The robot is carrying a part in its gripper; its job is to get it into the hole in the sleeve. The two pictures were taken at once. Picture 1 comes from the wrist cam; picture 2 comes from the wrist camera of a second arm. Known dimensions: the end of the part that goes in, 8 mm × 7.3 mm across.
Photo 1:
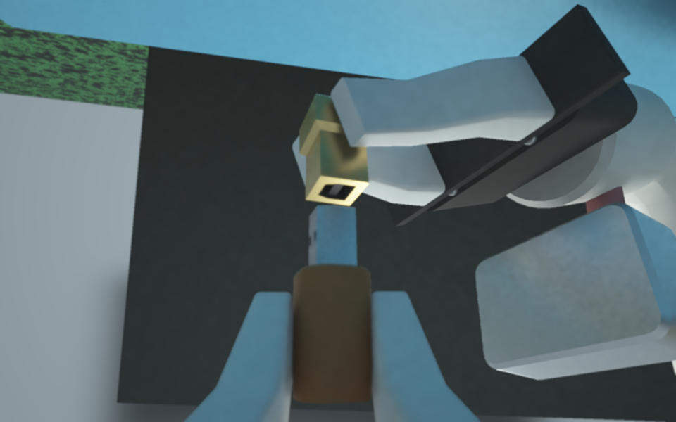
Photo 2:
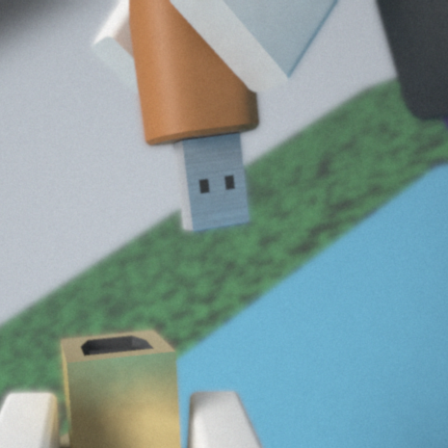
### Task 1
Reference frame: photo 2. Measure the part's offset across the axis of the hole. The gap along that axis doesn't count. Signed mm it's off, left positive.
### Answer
-13.6 mm

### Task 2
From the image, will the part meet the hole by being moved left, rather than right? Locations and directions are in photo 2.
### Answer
Yes

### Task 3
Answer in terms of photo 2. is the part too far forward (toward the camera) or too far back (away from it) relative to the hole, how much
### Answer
too far back, 10.5 mm

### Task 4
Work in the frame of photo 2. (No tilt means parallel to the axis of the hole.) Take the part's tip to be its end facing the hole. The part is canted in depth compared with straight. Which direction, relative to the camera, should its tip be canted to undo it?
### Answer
Toward the camera

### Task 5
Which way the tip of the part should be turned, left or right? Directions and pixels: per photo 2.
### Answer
It should be turned to the left.

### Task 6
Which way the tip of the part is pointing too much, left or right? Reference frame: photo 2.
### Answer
It points too much to the right.

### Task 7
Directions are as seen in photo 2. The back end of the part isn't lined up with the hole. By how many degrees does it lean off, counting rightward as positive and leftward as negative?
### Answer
-4.6°
